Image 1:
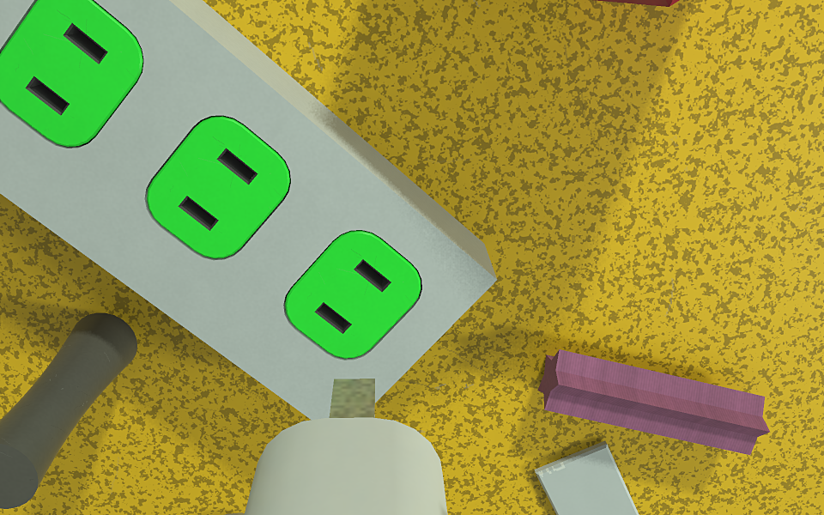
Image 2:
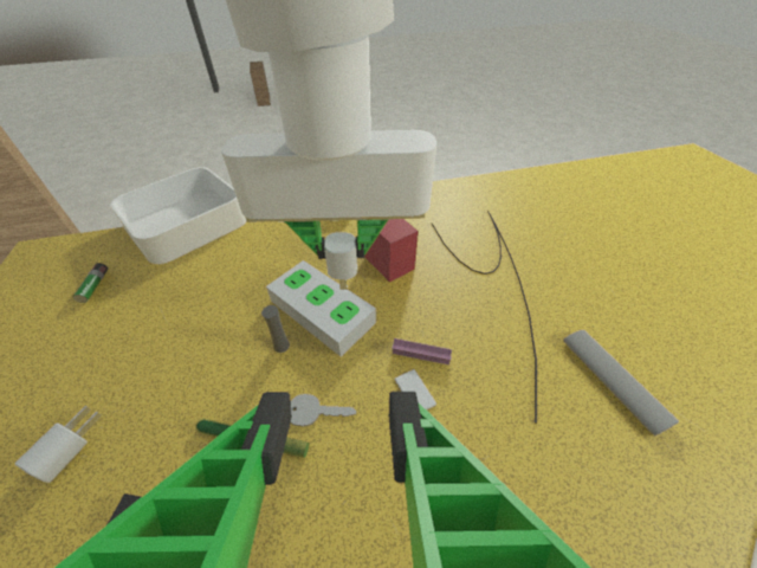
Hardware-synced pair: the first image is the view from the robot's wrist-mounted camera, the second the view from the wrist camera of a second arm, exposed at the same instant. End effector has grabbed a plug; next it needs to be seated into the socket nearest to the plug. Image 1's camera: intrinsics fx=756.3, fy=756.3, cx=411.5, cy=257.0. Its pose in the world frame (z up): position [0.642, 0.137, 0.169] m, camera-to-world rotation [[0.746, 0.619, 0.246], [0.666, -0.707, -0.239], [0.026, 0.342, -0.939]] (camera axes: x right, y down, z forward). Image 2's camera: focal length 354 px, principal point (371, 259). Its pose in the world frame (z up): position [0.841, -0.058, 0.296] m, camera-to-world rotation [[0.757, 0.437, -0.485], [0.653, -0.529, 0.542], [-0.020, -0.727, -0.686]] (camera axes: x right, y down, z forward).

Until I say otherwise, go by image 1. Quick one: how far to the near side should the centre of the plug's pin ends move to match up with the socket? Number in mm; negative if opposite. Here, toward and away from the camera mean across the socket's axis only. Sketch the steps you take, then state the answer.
Image 1: tip at (355, 417), socket at (352, 297)
Image 2: tip at (343, 284), socket at (344, 312)
Let g be the gap along the axis, d the offset away from image 1's camera, and s the offset to the right in image 1
s ≈ 2.7 mm
In image 1 it looks 18.7 mm out along the axis: 0.39 g + 0.92 d - 0.02 s = 18.7
In image 2 it looks 24.4 mm out along the axis: 0.62 g - 0.76 d - 0.19 s = 24.4
Solving: g = 42.9 mm, d = 2.2 mm
=> 2.2

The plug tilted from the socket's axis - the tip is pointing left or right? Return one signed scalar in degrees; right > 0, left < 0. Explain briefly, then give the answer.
Tip at (355, 417)
20 mm back along its center line: (350, 500)
If it were straight, that would be at (348, 499)
The difference has a component of 1.6 px right
At about 7.58 px/mm, that's 1.6 / 7.58 = 0.2 mm
Its rear end leans asin(0.2 / 20) = 1° that way, so its tip points left
=> -1

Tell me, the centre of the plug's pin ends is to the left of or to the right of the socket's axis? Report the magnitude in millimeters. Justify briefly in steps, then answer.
Tip at (355, 417), socket at (352, 297)
Gap along the axis ≈ 42.6 mm
Pushed straight in, it lands at (364, 307)
Its miss has a component of 12.7 px right
Scale that way ≈ 4.79 px/mm
Offset = 12.7 / 4.79 = 2.7 mm
=> 2.7 mm right

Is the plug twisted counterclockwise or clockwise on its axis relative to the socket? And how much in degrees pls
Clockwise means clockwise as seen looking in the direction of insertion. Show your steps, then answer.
Across its tip, its midline runs from (335, 417) to (375, 417)
Matched to the socket, that would run from (339, 406) to (370, 428)
So it's rolled about 41° counterclockwise
=> 41° counterclockwise

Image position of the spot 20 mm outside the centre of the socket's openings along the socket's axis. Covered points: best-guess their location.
(347, 339)

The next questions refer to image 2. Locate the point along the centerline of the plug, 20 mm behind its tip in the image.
(342, 268)

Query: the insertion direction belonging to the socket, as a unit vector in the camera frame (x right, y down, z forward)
[0.02, 0.73, 0.69]

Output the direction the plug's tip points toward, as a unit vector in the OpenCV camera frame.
[0.01, 0.72, 0.69]

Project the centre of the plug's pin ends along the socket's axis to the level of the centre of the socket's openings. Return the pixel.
(347, 314)
